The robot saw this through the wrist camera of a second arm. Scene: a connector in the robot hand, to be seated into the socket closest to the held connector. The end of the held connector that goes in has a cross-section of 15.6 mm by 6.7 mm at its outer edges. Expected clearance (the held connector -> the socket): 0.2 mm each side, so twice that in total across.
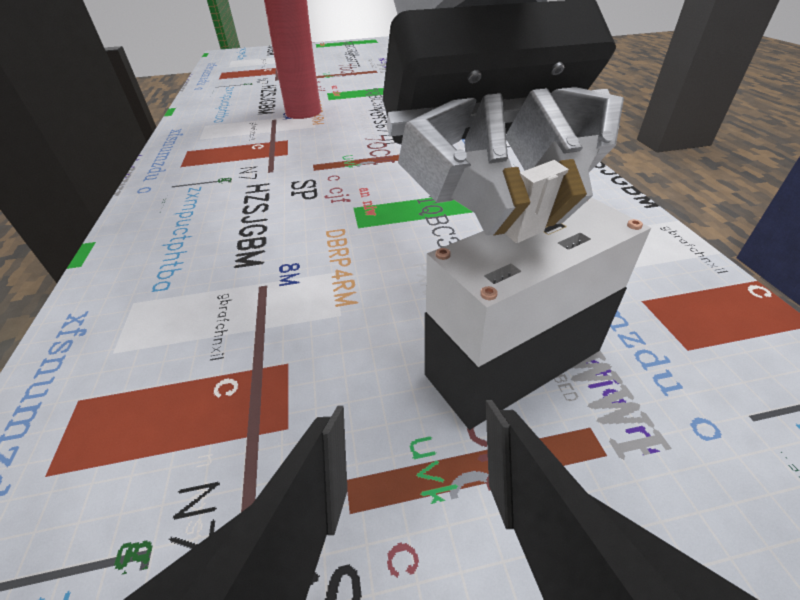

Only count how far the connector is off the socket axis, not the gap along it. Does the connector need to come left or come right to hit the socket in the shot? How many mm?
Left, 6 mm
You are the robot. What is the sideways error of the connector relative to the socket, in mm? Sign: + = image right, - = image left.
+6 mm
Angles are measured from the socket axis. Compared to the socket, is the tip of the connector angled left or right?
Left.
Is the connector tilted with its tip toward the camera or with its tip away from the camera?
It's tilted 6° with its tip away from the camera.
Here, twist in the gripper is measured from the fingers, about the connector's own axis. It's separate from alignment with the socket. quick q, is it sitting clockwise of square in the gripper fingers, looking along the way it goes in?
no
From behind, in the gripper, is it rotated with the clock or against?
against
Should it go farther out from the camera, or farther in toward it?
Farther in toward the camera, 7 mm.
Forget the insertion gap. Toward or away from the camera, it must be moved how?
Toward the camera
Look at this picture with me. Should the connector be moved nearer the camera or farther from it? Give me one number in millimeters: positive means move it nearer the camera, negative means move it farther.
+7 mm
